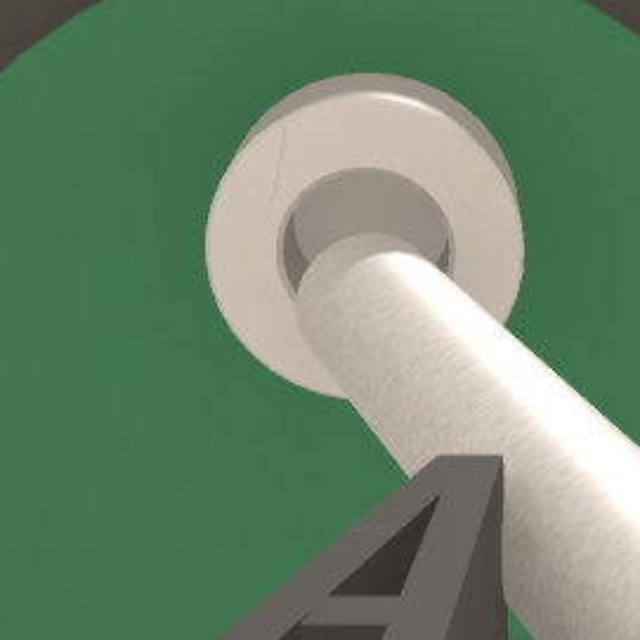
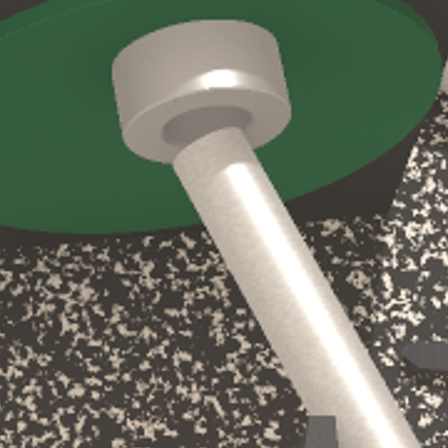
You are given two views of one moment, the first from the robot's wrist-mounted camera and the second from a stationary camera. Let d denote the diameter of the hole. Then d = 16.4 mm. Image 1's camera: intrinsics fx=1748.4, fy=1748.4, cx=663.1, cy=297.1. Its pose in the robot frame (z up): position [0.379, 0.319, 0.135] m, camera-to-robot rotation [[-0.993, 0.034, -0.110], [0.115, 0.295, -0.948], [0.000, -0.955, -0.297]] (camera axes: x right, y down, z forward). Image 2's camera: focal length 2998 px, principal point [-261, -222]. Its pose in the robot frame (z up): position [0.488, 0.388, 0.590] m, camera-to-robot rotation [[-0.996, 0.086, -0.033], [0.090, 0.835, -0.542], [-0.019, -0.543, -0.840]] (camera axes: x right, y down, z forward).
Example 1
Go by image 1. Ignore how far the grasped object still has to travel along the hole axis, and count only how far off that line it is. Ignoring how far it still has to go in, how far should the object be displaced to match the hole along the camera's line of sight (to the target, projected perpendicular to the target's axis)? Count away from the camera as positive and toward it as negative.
-4.3 mm

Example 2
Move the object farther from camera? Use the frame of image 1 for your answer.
No

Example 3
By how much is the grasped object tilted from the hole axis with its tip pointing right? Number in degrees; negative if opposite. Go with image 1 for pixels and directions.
-18

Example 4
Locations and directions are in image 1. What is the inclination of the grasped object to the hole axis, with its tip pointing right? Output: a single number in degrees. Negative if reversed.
-18

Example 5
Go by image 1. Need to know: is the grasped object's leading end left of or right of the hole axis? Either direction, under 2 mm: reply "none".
none

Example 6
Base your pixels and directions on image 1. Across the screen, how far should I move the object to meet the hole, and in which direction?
0.9 mm to the left

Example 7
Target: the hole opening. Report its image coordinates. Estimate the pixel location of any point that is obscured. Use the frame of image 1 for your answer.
[366, 254]

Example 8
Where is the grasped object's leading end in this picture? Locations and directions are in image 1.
[367, 303]

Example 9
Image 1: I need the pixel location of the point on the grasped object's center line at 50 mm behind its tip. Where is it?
[549, 497]

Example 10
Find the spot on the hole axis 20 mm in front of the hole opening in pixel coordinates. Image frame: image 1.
[355, 315]

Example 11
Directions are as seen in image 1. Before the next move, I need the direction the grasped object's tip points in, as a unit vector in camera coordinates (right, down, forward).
[-0.41, -0.28, 0.86]

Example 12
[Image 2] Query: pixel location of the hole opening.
[207, 127]

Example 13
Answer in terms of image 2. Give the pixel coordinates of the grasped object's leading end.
[207, 149]

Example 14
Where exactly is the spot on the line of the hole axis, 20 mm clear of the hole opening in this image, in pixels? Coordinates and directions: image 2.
[226, 226]

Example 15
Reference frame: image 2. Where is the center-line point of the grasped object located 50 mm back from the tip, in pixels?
[339, 384]

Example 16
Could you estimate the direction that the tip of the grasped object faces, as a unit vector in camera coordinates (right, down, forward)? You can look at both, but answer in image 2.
[-0.39, -0.78, 0.49]

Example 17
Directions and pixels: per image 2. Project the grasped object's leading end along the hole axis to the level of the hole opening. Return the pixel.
[205, 137]

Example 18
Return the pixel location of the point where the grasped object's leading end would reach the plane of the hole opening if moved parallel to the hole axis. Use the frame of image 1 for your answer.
[368, 296]

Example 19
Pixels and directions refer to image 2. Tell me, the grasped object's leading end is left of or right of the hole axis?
left

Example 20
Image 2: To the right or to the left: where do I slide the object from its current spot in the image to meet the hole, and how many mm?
To the right, 0.8 mm
